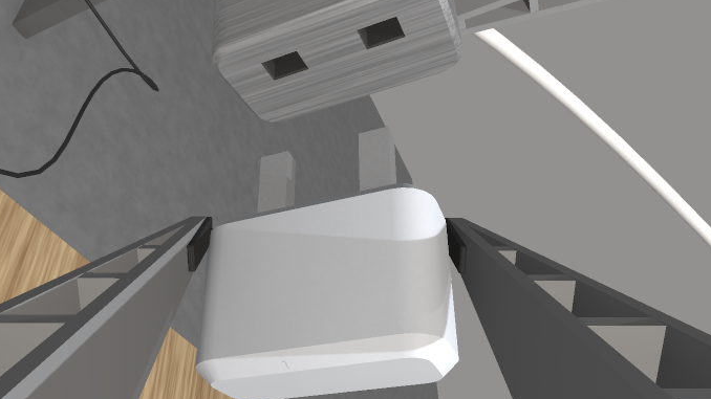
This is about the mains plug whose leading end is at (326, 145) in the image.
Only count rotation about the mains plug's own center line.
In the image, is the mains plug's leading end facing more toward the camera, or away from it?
Away

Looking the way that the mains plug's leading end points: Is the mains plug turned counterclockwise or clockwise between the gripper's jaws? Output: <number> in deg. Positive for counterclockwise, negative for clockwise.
22

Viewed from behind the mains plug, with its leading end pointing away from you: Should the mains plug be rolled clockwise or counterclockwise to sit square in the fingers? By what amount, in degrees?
22° clockwise
